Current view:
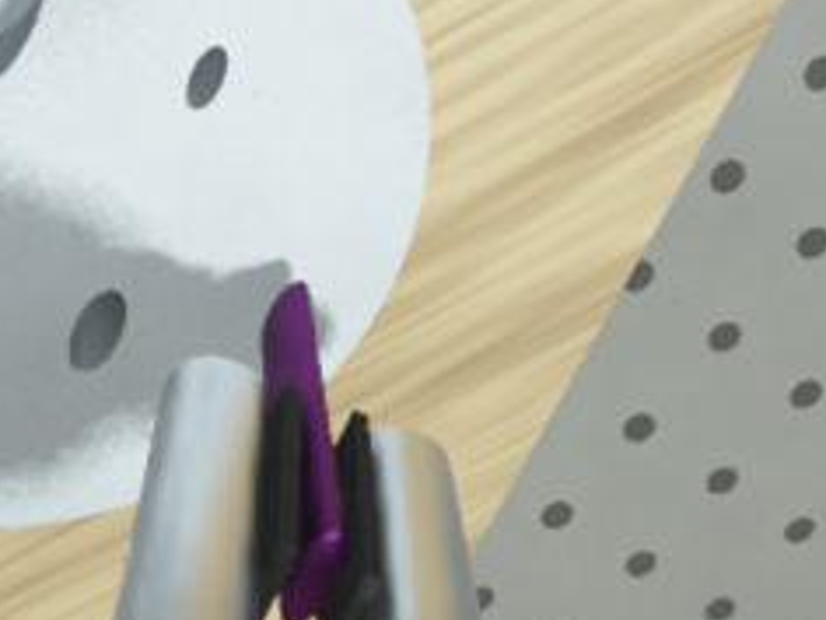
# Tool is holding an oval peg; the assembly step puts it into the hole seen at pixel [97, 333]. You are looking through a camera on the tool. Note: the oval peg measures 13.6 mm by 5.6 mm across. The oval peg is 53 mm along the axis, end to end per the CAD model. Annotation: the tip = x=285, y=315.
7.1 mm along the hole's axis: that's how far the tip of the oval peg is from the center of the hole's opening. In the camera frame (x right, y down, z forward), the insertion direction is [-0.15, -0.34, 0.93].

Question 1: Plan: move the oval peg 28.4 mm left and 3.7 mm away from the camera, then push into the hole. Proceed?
No. Tilt the oval peg's back end 4° right, pivoting on its tip. Then make that move, and guide it straight in.
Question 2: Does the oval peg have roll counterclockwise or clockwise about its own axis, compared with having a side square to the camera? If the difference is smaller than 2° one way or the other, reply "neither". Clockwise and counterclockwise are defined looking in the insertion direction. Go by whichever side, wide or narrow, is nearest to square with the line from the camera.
Clockwise
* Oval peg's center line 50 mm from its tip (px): x=312, y=565
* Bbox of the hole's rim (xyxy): [69, 291, 126, 373]
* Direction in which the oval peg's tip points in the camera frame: [-0.08, -0.32, 0.94]
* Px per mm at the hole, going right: 6.6
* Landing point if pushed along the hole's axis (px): x=279, y=290
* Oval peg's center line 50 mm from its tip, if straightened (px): x=344, y=571
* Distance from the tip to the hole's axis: 28.6 mm
